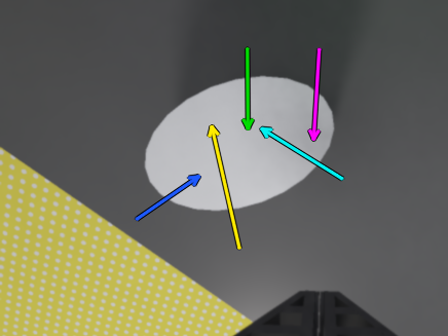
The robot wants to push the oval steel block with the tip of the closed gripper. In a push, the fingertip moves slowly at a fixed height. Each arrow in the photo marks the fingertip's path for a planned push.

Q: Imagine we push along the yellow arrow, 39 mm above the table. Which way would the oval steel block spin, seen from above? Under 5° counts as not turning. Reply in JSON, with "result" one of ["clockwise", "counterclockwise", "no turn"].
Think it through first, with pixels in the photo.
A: The push goes from (239, 247) to (211, 126).
In the photo, it goes mostly up.
The center of mass is at (245, 143). Projected to the push's height, it's at (239, 147).
The push's line passes left of the center of mass.
Pushing up, left of the center of mass, turns it clockwise.
Answer: {"result": "clockwise"}
